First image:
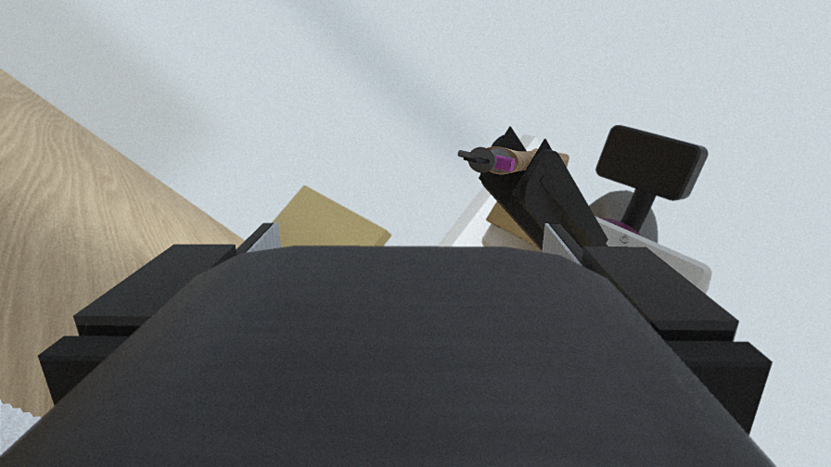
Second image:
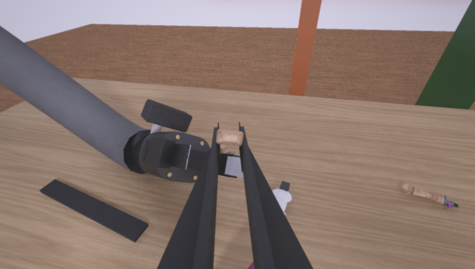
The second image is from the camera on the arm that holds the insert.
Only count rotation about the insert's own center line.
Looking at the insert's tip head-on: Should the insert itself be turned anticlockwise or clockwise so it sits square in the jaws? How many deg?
9° clockwise
